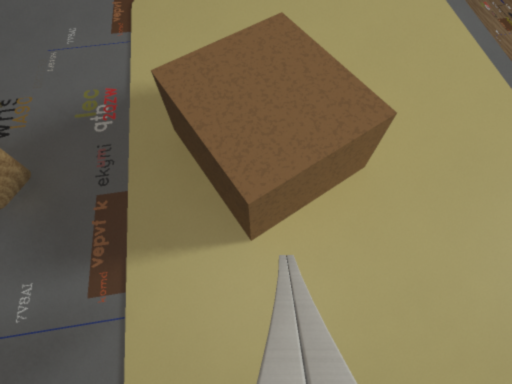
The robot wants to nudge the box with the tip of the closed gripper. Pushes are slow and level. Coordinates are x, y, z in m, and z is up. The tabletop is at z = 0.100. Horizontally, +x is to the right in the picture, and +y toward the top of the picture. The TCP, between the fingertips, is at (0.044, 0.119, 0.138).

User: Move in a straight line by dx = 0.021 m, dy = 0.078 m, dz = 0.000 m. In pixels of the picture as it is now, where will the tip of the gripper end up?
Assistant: (323, 98)

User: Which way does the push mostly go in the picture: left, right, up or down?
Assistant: up

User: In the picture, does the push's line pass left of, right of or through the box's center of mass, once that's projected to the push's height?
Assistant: Right of it

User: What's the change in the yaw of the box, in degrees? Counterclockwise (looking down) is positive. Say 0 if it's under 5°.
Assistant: 27

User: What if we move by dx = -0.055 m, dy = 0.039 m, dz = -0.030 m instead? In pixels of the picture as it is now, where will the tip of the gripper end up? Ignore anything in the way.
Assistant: (169, 199)

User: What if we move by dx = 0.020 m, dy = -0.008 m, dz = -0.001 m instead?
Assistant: (343, 284)

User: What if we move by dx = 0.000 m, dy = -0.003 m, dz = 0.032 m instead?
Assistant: (295, 240)

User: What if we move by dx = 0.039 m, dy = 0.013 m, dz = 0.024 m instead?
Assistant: (417, 198)

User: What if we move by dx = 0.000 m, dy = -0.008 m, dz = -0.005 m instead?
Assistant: (286, 286)

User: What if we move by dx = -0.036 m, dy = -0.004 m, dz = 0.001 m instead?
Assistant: (183, 271)
